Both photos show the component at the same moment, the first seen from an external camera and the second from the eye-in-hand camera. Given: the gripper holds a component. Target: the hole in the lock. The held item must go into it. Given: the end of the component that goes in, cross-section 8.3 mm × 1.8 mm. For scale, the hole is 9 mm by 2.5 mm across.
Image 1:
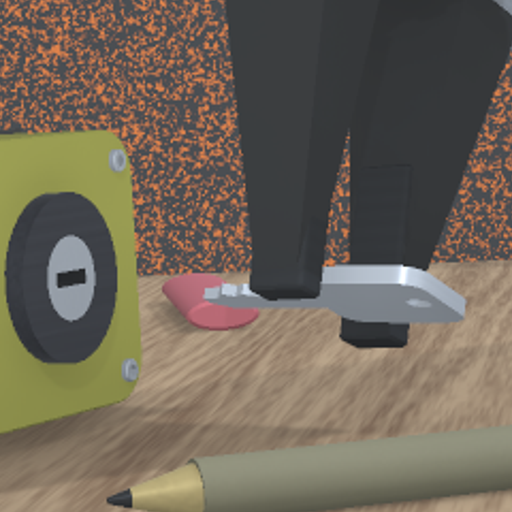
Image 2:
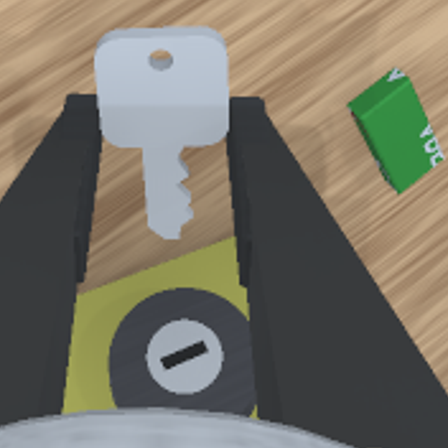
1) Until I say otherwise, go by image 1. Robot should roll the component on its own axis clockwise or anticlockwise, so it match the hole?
anticlockwise
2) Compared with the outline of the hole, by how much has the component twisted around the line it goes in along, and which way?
Clockwise, 23°.
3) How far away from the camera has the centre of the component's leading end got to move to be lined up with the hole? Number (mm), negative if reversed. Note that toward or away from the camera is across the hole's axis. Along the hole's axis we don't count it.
-0.3
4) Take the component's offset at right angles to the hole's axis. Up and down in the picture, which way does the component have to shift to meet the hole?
Up
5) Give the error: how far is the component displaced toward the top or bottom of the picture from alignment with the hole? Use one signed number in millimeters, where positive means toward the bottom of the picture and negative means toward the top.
+3.0 mm
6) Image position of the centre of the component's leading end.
(208, 295)
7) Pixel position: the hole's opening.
(71, 278)
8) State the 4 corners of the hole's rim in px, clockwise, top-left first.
(56, 273), (85, 268), (86, 282), (56, 288)
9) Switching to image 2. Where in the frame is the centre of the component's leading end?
(172, 235)
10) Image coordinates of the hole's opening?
(184, 355)
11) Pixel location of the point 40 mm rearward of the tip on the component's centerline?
(160, 45)
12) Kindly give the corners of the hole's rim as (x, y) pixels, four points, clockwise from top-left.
(159, 358), (203, 340), (208, 351), (165, 370)
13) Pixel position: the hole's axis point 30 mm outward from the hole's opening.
(177, 232)
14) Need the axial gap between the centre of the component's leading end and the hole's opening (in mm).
26.5 mm
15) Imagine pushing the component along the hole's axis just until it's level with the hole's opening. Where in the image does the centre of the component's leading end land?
(178, 341)
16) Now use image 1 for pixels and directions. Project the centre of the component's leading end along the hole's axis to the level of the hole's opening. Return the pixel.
(72, 296)
